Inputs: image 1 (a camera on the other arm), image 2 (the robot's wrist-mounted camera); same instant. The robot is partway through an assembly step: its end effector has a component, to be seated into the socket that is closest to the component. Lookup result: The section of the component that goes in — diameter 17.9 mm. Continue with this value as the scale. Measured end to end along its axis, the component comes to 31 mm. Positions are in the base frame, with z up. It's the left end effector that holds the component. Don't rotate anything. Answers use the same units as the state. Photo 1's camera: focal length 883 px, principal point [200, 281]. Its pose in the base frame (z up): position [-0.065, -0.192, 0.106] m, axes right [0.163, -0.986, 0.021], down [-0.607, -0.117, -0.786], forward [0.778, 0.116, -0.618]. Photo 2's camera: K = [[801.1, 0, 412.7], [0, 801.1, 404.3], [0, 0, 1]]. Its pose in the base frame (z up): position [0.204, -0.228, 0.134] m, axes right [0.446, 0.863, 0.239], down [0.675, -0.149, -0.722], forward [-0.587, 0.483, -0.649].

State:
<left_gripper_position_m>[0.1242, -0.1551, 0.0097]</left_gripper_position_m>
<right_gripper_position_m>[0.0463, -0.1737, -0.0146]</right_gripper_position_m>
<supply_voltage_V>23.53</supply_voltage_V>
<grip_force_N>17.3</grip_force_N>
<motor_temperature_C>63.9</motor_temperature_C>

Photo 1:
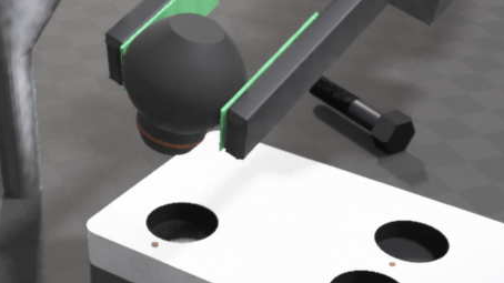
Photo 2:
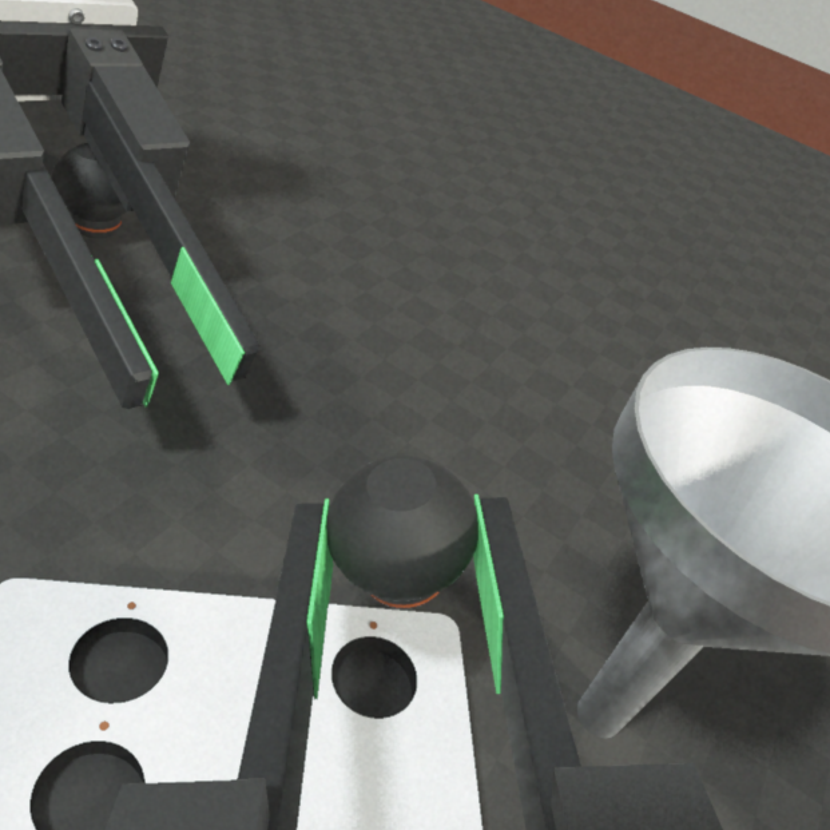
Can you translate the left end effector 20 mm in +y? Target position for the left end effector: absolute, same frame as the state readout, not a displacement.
[0.1242, -0.1351, 0.0097]
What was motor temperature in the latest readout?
63.9 C
